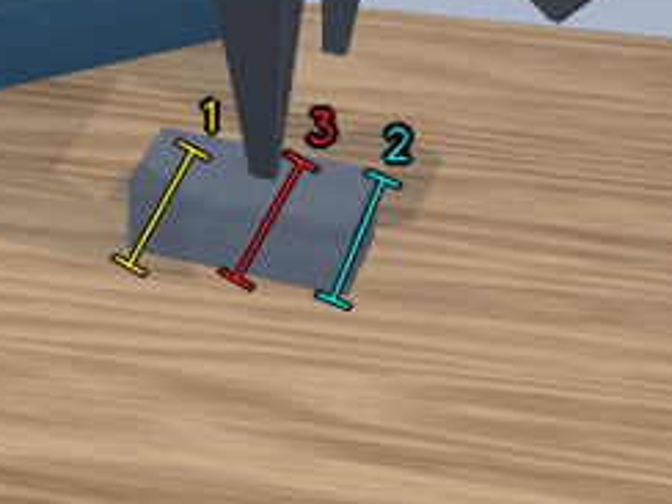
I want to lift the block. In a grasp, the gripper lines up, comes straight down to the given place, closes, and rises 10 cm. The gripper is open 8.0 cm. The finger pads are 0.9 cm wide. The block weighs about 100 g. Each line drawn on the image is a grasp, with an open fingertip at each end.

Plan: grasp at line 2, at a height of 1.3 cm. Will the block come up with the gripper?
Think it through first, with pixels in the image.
Open fingertips: (332, 300) and (383, 179)
Way in: clear.
The fingers overlap it by 2.0 cm from their tips.
Width at the pads: 3.8 cm
Once gripped, the pads press on it head-on.
Weight: about 100 g
Center of mass: (252, 209), 4.2 cm horizontally from the middle of where it's gripped
The pads can hold that.
Answer: Yes.
